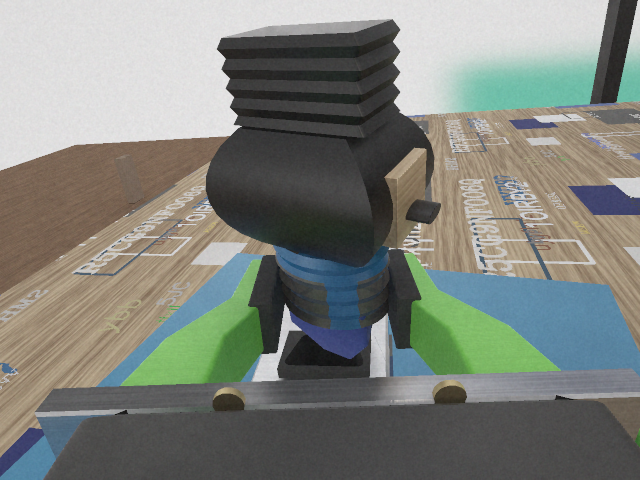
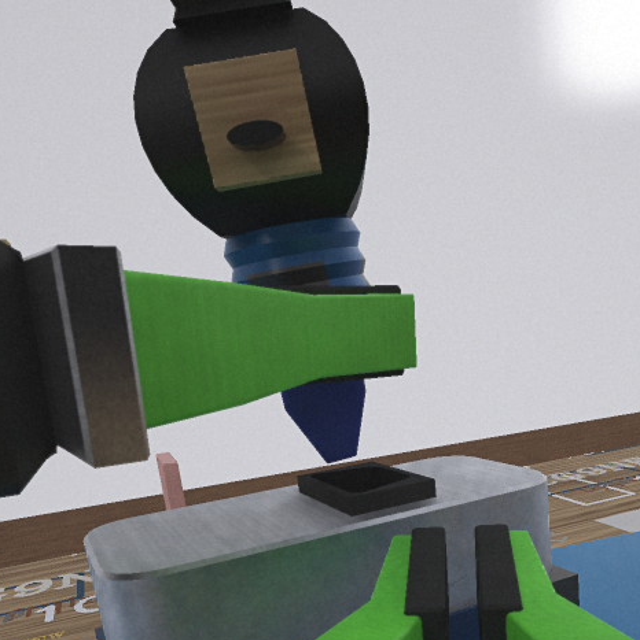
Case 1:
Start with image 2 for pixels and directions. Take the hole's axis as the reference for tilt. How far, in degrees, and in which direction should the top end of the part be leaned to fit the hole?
6° to the right
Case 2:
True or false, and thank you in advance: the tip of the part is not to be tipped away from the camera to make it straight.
True
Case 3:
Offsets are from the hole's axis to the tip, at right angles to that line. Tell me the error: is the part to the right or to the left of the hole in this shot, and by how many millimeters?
To the left, 4 millimeters
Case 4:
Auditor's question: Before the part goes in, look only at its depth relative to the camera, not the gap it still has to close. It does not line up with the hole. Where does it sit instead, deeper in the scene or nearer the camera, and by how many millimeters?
Nearer the camera, 8 mm
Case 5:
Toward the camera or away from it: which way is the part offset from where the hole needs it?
Toward
